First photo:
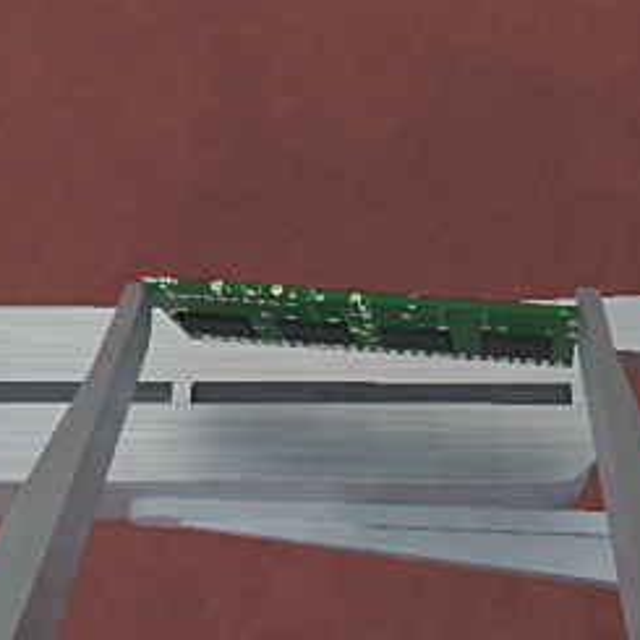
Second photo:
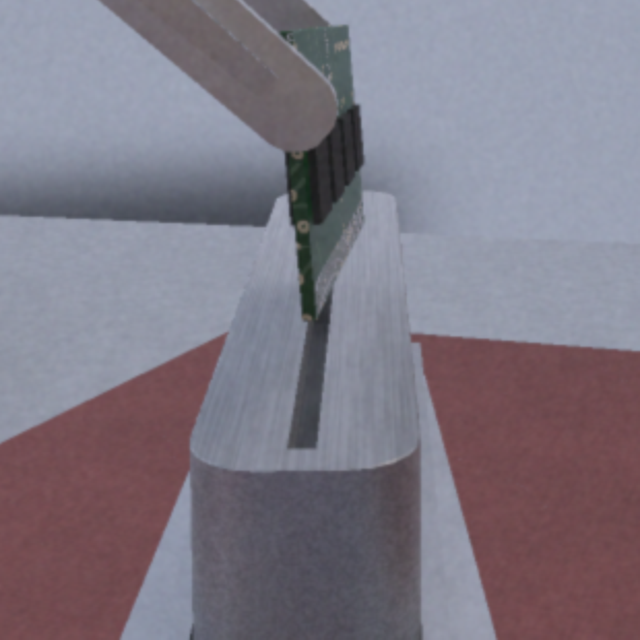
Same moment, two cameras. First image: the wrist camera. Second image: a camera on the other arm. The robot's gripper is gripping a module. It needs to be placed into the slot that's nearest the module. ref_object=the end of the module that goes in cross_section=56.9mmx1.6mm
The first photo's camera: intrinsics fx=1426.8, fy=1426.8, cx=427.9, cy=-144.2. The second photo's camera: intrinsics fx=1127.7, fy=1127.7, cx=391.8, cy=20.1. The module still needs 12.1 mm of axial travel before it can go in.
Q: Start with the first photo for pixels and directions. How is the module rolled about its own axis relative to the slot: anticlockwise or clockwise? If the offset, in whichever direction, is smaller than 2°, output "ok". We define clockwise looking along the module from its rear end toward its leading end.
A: clockwise

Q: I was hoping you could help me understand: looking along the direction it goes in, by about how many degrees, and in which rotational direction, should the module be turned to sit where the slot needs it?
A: 5° counterclockwise

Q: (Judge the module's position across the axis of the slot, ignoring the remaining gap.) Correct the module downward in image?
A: Yes

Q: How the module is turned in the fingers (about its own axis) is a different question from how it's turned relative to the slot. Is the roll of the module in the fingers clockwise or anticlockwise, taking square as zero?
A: clockwise

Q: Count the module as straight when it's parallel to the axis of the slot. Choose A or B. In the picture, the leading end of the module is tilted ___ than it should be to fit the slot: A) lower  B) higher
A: B

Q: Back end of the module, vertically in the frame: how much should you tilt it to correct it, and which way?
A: 4°, up

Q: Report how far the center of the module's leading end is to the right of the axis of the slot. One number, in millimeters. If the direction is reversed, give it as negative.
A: 0

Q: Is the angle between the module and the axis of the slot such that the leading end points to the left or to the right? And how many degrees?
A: 4° right

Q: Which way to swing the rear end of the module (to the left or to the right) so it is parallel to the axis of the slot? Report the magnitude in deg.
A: 4° right

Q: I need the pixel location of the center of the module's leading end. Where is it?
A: (379, 348)

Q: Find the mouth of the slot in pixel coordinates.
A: (381, 393)

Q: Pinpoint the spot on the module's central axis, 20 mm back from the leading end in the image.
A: (366, 317)

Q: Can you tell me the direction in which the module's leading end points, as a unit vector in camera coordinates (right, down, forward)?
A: [0.06, 0.50, 0.86]

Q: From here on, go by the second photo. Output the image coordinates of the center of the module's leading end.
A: (339, 263)

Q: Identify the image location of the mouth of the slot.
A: (314, 351)

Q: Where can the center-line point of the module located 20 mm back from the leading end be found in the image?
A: (327, 116)

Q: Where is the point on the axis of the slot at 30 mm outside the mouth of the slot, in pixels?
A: (312, 132)

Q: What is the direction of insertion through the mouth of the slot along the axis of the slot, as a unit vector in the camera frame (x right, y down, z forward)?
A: [0.00, 1.00, 0.07]

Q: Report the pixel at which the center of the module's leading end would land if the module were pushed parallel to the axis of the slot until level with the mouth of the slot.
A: (339, 351)

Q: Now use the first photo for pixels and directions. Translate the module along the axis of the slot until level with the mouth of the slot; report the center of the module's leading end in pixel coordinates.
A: (381, 370)

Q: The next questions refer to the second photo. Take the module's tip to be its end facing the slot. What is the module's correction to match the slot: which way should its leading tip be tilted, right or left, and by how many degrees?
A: Left, 4 degrees

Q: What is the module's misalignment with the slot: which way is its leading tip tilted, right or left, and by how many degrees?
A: Right, 4 degrees

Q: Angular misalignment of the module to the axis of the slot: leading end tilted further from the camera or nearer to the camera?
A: nearer
